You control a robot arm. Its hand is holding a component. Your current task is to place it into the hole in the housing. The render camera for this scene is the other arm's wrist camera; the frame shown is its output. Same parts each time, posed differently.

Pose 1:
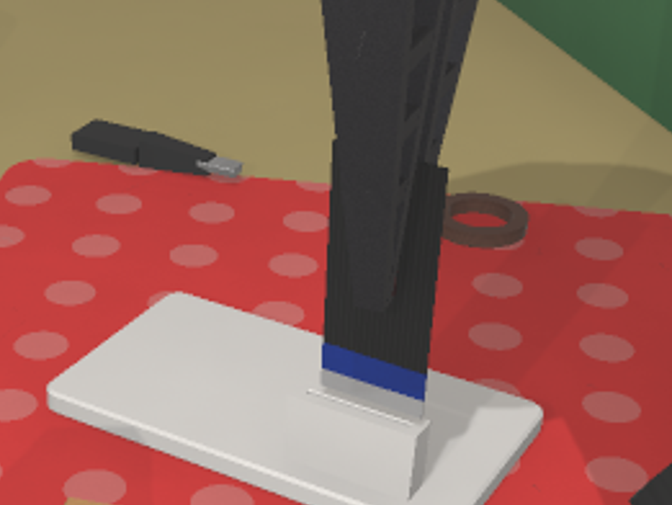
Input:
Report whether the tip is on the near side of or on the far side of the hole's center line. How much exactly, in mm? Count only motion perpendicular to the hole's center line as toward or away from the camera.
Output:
Near side, 0.7 mm
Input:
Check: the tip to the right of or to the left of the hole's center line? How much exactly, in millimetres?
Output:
Right, 2.3 mm
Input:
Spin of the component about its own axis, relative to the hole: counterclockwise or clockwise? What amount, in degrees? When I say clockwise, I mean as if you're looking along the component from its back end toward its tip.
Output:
Clockwise, 1°
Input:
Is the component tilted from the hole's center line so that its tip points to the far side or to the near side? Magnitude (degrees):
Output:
Far side, 3°
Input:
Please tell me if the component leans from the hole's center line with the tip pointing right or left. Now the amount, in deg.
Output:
Right, 1°
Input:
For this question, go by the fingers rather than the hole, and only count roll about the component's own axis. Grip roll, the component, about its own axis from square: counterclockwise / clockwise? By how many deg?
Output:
Clockwise, 8°
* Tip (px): [370, 400]
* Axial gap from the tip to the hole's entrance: 2.3 mm

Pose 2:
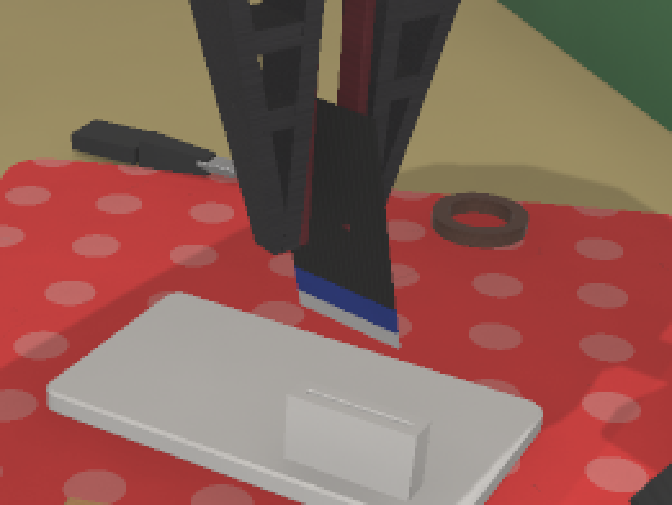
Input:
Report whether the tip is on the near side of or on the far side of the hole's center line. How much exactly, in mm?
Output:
Near side, 7.2 mm
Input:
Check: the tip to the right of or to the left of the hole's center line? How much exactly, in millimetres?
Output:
Left, 3.1 mm
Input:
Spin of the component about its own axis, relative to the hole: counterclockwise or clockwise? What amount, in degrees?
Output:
Clockwise, 9°
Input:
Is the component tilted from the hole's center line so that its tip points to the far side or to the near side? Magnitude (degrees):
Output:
Far side, 19°
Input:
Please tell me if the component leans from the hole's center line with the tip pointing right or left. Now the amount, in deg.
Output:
Right, 9°
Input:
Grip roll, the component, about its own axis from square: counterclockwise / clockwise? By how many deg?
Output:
Counterclockwise, 16°
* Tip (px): [349, 325]
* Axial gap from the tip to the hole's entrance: 22.4 mm

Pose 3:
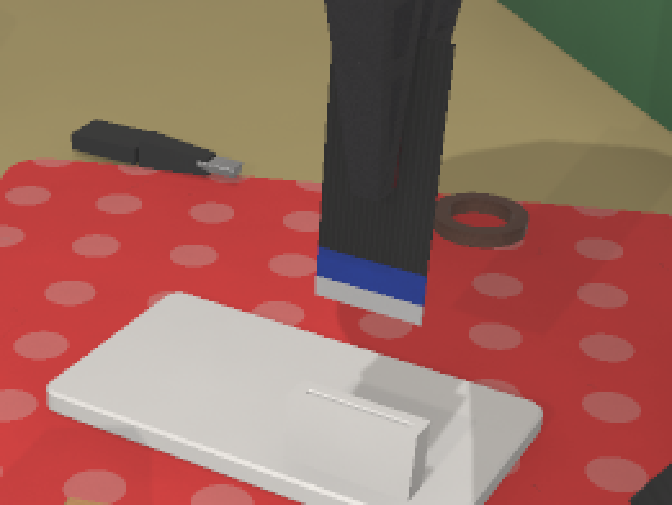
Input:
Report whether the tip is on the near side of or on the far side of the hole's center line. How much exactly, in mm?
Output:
0.0 mm
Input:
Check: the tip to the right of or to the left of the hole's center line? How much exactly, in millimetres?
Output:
0.0 mm
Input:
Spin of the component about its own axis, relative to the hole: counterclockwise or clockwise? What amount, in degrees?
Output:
0°
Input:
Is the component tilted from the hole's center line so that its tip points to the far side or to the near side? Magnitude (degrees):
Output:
0°
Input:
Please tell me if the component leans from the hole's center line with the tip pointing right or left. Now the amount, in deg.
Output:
0°
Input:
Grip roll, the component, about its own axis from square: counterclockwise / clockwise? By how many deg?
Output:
0°
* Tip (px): [367, 308]
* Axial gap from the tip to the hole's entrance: 22.0 mm
